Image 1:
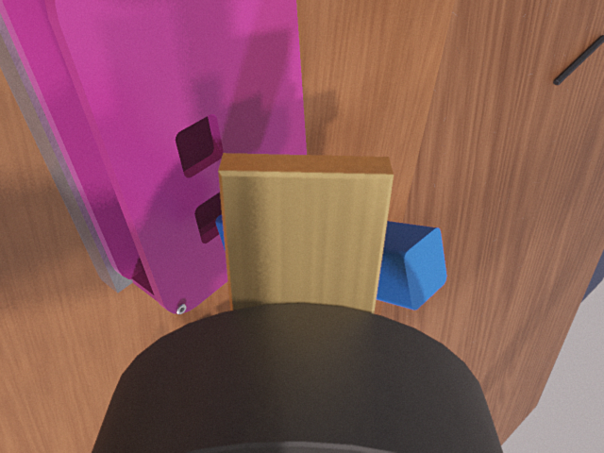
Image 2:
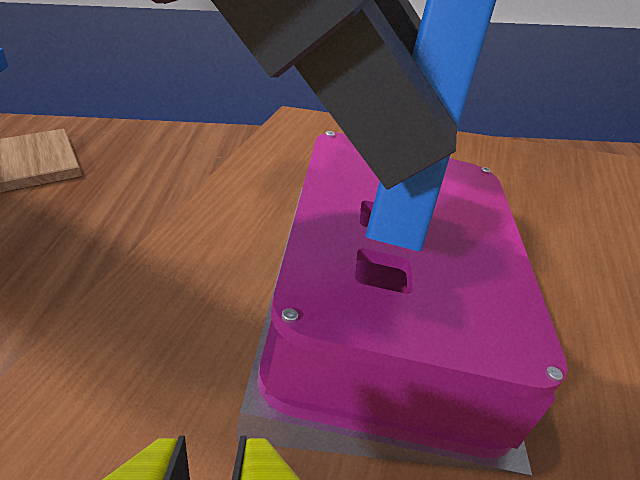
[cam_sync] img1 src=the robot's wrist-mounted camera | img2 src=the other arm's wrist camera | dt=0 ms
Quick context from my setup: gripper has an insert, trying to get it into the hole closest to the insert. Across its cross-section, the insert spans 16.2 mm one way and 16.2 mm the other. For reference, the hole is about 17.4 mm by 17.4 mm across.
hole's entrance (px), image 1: [216, 215]
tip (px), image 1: [239, 229]
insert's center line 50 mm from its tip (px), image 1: [347, 252]
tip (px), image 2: [394, 237]
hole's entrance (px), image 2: [384, 270]
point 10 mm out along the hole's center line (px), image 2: [393, 244]
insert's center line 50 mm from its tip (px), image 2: [443, 58]
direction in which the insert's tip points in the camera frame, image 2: [-0.22, 0.93, 0.29]
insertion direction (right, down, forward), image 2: [-0.20, 0.79, 0.59]
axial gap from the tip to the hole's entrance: 12 mm
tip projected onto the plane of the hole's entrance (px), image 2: [382, 269]
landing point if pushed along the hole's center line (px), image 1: [215, 216]
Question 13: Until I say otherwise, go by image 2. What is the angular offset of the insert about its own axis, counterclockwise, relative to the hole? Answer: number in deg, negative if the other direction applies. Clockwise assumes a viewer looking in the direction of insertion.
-7
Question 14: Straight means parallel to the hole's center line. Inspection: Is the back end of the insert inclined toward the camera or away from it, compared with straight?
The back end is inclined 19° away from the camera.
